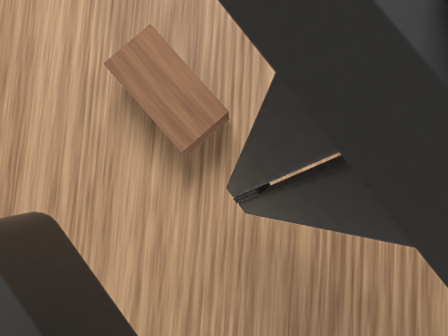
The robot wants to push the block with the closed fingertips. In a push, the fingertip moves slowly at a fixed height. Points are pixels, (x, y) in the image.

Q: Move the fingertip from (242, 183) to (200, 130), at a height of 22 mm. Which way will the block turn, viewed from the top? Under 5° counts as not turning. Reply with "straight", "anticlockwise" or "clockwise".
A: straight
